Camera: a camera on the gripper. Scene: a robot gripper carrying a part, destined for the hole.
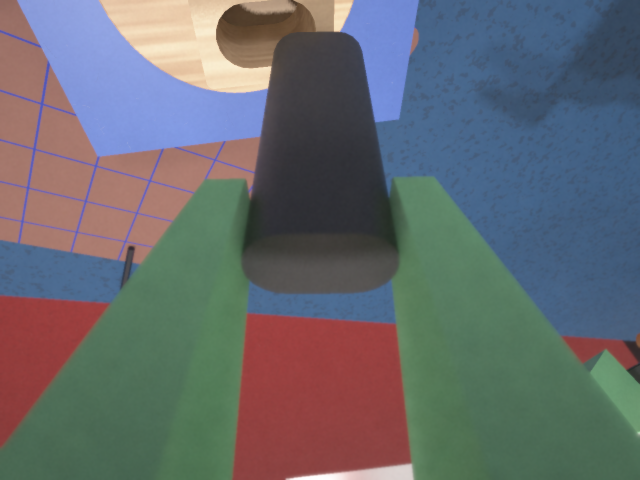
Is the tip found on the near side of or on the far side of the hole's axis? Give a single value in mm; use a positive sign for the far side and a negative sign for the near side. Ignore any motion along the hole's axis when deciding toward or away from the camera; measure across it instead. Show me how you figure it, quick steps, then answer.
Tip at (318, 59), hole at (267, 35)
Gap along the axis ≈ 9.0 mm
Pushed straight in, it lands at (311, 43)
Its miss has a component of 23.1 px to the far side
Scale that way ≈ 3.82 px/mm
Offset = 23.1 / 3.82 = 6.0 mm
=> +6.0

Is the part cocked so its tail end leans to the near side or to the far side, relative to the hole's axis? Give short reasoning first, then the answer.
If it were straight, the part would be seen about 29° from end-on
It's seen about 24° from end-on
Its tail end leans 29 - 24 = 5° to the near side, so its tip points to the far side
=> Near side

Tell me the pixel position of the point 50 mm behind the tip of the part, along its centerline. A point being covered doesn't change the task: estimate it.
(319, 187)

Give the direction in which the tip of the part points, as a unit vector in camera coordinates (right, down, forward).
[-0.01, -0.73, 0.68]

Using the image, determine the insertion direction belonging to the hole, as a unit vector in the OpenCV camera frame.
[-0.20, -0.75, 0.63]

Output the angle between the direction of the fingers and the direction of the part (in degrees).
0°

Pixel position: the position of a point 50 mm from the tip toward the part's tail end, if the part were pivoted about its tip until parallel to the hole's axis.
(373, 194)
